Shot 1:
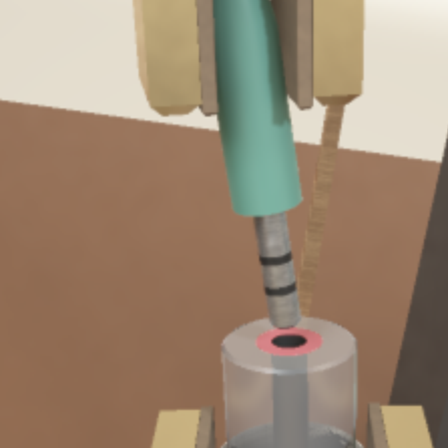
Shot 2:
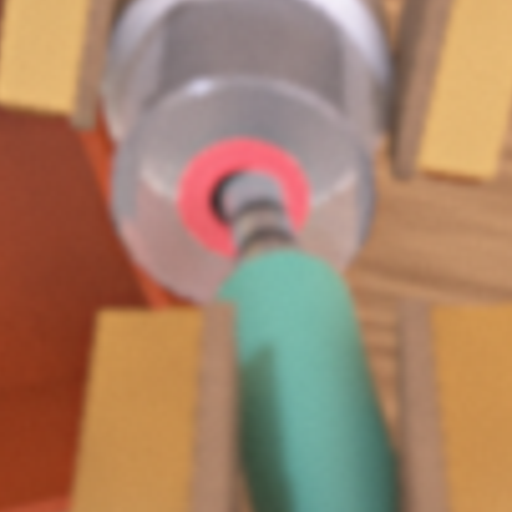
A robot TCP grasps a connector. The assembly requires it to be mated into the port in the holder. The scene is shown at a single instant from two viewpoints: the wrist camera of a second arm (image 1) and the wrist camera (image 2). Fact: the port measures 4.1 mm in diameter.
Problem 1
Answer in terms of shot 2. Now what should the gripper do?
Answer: Tilt the connector's rear end 7 degrees left, pivoting on its tip. Shift the connector 1 mm left and 2 mm away from the camera. Then slide it straight in.
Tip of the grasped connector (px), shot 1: (286, 324)
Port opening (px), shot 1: (289, 341)
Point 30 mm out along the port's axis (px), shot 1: (283, 69)
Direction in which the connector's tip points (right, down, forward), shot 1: [0.14, 0.87, 0.47]
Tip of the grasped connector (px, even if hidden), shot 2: (253, 193)
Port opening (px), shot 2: (243, 199)
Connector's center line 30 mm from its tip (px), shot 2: (322, 477)
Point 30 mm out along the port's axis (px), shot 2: (232, 477)
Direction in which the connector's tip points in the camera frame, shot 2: [-0.14, -0.48, 0.86]
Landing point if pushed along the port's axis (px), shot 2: (254, 171)
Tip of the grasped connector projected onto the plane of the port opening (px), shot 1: (286, 348)
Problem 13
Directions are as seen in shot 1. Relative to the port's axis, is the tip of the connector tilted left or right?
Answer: Right
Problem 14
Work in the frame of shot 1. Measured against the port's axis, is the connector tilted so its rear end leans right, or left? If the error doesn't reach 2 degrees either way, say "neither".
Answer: Left
